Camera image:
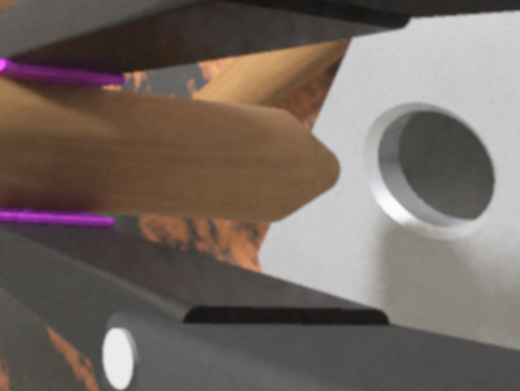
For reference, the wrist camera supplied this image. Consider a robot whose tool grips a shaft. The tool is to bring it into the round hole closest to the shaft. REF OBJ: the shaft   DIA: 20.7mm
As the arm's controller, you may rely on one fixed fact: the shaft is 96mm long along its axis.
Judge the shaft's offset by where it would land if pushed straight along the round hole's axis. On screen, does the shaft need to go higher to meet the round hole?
No
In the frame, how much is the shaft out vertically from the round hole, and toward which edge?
5.5 mm, toward the top edge
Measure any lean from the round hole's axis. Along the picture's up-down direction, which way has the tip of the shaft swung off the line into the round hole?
Downward
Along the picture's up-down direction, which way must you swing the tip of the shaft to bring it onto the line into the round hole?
Upward
